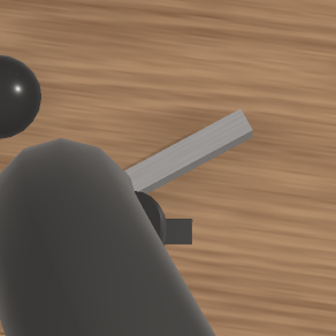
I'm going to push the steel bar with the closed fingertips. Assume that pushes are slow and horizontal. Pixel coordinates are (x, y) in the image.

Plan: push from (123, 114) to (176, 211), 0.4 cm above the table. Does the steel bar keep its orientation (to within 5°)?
No.
